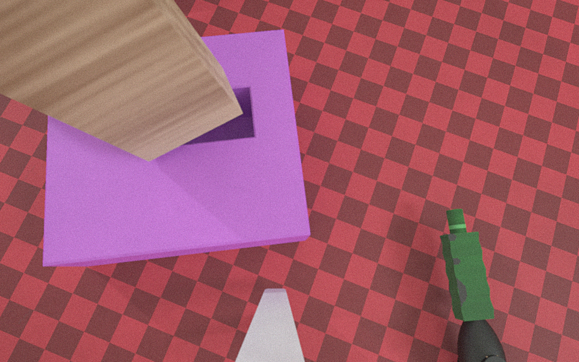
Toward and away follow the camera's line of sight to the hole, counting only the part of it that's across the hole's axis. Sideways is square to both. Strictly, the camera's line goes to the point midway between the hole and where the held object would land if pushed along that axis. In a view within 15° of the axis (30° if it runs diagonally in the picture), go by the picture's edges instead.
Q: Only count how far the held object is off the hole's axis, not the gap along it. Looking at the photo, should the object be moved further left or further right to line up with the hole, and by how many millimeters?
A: Further right, 3.5 mm
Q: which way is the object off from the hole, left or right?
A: left
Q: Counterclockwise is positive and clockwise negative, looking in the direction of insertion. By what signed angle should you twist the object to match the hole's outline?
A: -17°
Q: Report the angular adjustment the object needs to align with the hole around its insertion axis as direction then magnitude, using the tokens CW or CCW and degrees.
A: CW 17
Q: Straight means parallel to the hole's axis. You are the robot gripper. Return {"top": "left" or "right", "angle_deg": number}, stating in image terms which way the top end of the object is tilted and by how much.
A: {"top": "left", "angle_deg": 11}
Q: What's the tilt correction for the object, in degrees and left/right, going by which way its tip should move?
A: 11° left
